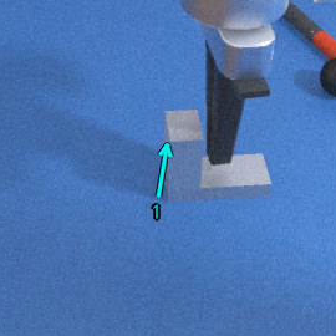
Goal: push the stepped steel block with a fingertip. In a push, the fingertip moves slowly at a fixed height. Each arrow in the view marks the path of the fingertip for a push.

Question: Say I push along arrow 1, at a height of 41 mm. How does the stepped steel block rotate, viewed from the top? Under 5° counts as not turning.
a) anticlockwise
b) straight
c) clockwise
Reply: c
